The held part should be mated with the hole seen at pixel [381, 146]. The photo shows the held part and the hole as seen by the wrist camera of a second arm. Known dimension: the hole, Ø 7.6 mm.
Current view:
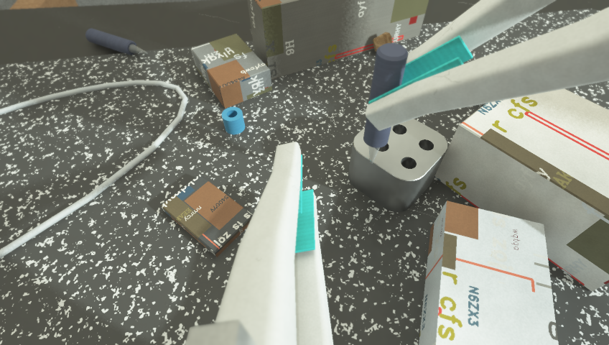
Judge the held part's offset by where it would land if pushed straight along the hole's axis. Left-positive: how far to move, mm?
-3.0 mm
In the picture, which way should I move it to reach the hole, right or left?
right
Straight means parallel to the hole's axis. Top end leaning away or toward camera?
away
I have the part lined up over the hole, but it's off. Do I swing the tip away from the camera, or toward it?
Away from the camera.
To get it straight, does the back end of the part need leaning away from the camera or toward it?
Toward the camera
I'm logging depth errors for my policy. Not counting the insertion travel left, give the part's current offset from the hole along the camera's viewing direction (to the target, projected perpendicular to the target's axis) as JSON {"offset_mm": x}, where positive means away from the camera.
{"offset_mm": -13.5}
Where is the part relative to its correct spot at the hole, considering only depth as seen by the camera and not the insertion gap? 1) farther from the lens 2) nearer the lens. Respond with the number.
2
